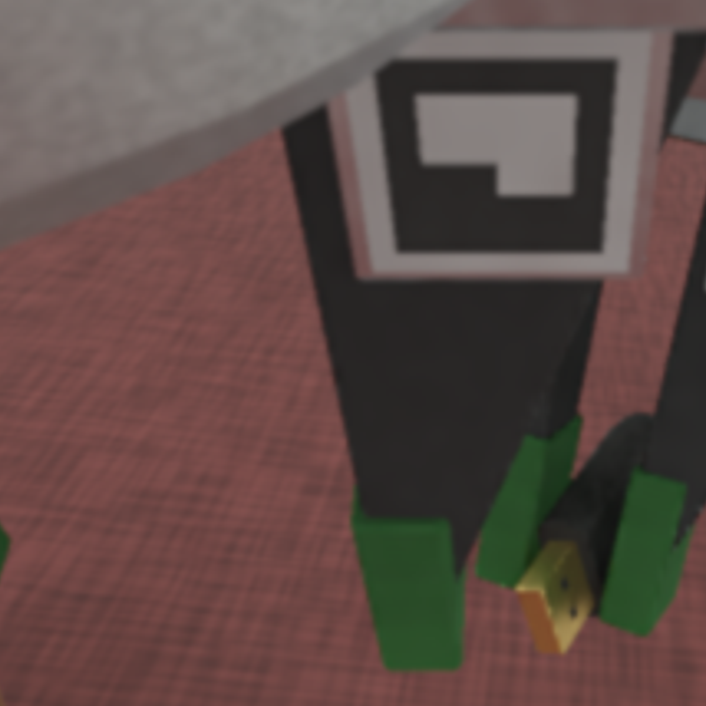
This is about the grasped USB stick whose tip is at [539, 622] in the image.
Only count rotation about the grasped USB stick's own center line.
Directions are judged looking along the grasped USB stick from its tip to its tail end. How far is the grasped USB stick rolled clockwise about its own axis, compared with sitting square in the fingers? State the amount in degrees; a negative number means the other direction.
-21
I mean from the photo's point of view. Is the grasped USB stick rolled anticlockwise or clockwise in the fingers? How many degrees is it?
anticlockwise, 21 deg
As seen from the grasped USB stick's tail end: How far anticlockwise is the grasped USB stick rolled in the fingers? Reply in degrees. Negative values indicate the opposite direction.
-21
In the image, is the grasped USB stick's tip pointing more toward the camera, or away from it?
toward
